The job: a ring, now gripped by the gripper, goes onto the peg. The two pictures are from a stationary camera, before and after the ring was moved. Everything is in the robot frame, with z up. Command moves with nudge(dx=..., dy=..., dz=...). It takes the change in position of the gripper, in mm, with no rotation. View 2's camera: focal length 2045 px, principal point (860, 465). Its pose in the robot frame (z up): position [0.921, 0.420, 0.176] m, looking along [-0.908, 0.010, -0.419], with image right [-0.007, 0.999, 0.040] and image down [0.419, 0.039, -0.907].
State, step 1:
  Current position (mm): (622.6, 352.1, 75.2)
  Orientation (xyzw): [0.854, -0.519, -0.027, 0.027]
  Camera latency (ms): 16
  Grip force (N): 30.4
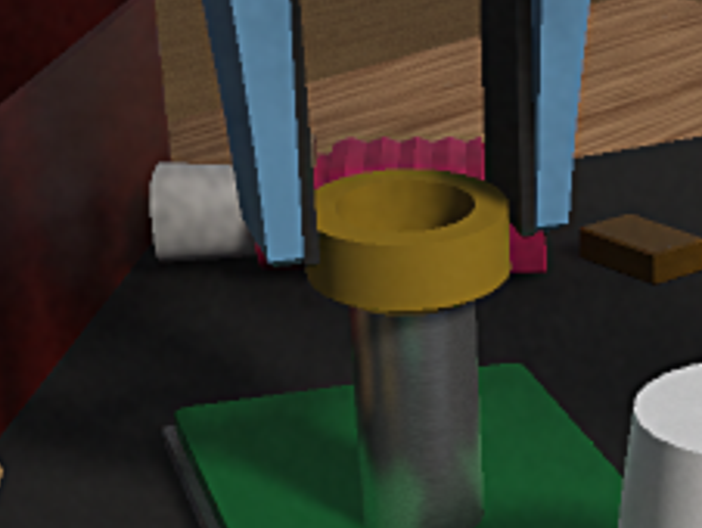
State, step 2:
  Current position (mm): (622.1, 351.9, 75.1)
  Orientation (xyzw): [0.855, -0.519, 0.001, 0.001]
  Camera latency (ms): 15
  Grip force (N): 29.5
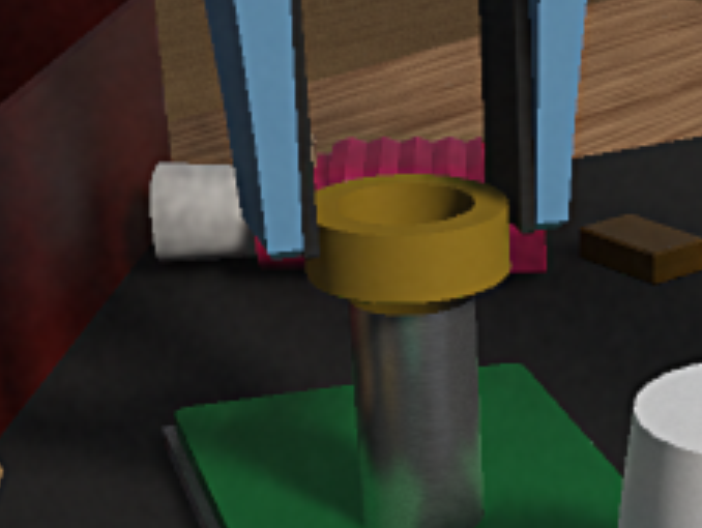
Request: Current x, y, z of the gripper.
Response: (622.1, 351.9, 75.1)

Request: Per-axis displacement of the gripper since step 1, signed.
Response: (-0.5, -0.2, -0.1)
